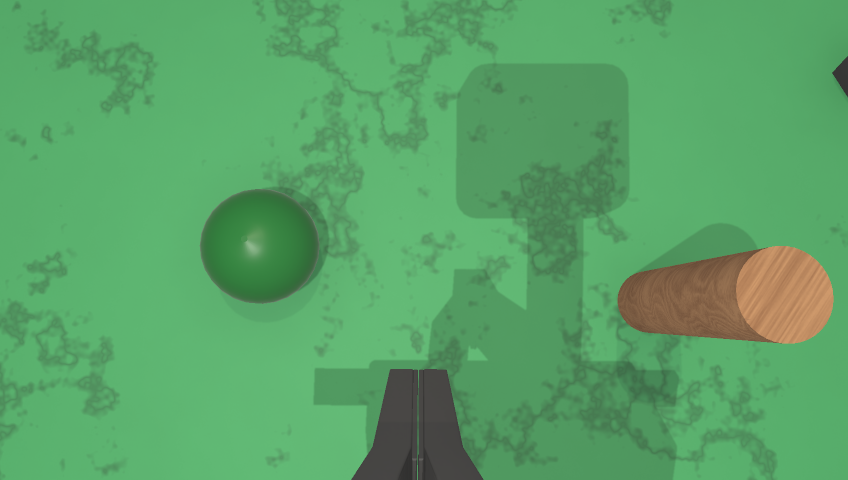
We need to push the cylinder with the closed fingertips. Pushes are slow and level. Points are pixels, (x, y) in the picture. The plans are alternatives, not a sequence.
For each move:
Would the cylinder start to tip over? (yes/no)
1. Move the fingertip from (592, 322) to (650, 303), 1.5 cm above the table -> no
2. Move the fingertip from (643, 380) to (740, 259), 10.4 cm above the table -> yes
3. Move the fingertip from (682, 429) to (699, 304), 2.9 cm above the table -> no
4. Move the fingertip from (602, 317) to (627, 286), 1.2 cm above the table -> no
